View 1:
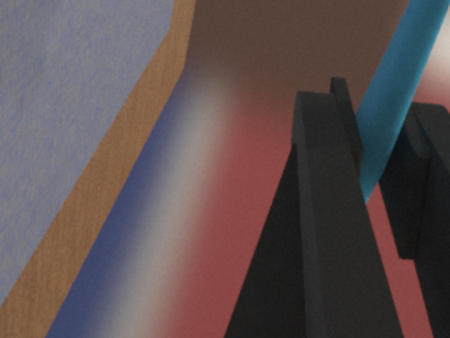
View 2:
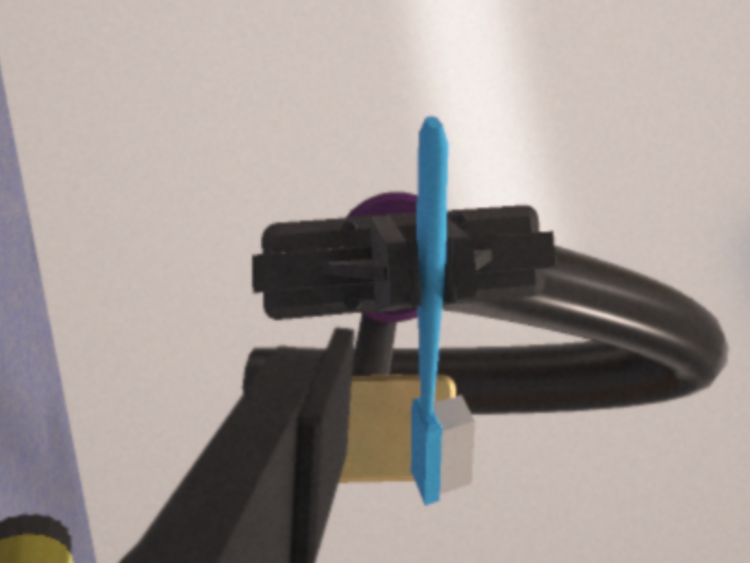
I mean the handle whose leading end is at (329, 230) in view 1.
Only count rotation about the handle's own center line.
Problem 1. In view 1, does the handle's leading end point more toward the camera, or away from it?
away
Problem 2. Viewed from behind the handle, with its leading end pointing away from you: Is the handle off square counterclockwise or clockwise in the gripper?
clockwise
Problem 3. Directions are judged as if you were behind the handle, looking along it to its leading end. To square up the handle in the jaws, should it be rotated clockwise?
no
